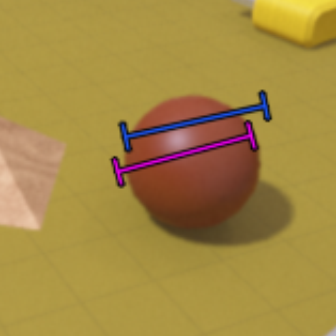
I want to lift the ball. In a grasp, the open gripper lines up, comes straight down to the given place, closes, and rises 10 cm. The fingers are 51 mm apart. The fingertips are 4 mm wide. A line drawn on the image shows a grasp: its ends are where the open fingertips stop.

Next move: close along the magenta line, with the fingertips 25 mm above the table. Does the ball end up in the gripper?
Yes
